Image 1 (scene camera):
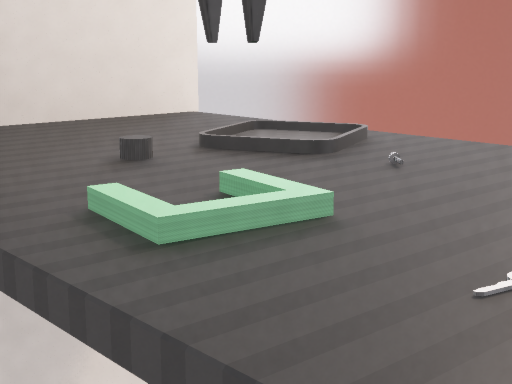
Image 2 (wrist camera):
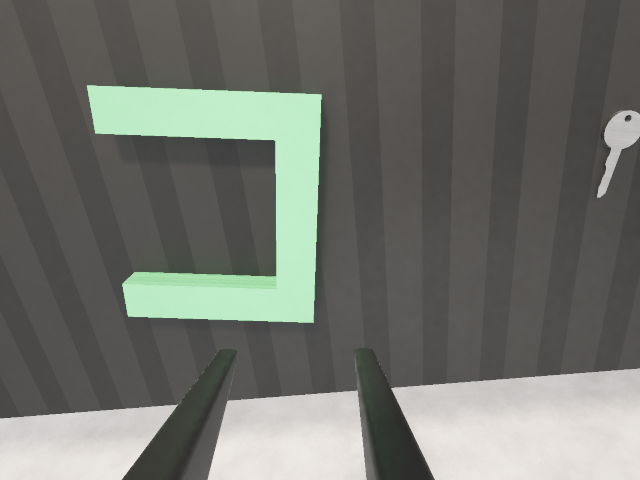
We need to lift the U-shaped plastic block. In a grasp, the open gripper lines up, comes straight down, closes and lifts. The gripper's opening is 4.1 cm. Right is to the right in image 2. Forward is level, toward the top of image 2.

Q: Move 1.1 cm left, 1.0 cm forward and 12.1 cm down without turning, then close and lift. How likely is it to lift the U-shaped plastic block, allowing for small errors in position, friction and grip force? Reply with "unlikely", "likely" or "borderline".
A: likely

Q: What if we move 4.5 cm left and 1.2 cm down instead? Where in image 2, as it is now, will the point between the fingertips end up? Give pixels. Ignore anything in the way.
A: (180, 332)

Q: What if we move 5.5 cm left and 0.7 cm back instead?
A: (142, 370)

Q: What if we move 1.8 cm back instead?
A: (297, 393)

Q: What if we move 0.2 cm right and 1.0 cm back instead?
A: (302, 377)

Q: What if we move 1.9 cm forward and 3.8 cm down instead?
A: (300, 259)

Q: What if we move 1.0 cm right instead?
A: (323, 354)

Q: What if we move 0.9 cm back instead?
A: (296, 375)

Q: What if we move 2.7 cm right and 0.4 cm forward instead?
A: (372, 346)
